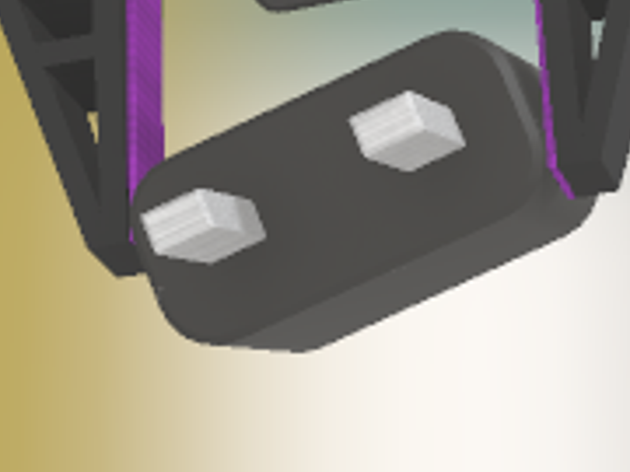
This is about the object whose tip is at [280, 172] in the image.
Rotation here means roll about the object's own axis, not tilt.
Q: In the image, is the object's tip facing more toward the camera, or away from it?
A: toward

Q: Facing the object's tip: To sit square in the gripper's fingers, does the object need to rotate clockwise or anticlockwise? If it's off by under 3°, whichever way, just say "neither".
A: clockwise

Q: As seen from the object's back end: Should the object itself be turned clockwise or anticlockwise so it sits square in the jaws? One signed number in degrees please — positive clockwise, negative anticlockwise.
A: -15

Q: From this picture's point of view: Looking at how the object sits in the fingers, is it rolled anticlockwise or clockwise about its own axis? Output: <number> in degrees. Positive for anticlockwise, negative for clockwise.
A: +15
